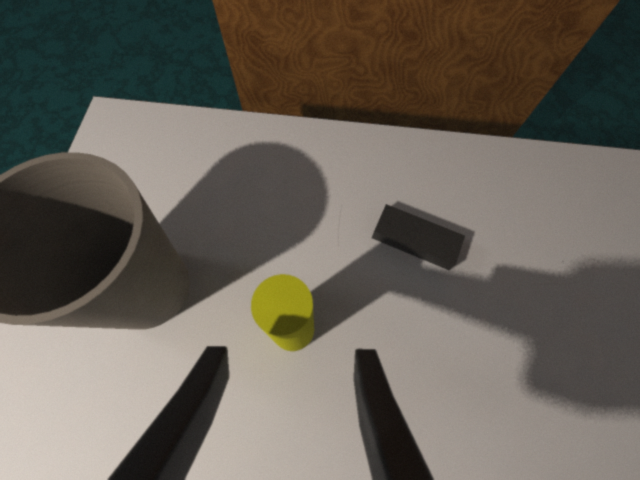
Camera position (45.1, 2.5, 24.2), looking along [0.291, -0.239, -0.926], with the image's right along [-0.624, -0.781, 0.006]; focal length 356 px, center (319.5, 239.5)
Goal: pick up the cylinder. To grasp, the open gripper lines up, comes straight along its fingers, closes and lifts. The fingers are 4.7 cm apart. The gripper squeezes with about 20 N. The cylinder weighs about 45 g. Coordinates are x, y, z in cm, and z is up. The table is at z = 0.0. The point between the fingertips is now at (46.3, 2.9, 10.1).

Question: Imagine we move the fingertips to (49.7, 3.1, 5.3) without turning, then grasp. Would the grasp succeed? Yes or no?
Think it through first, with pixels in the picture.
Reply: Open fingertips: (209, 317) and (298, 319)
Their height above the table: 5.3 cm
Way in: a finger hits the cylinder at (296, 332).
Answer: No

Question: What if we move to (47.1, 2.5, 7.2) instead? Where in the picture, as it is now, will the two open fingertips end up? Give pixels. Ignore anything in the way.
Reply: (239, 347) and (342, 349)

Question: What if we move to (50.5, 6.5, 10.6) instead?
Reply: (80, 333) and (207, 335)

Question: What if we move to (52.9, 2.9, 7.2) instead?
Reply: (170, 258) and (263, 260)

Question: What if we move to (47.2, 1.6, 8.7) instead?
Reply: (250, 327) and (360, 329)

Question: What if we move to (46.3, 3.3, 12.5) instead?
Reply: (197, 368) and (349, 371)

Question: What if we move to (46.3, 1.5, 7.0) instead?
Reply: (269, 347) and (370, 349)

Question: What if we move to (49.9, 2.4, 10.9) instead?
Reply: (183, 277) and (304, 279)

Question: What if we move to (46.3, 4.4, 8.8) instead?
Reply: (203, 390) and (322, 392)
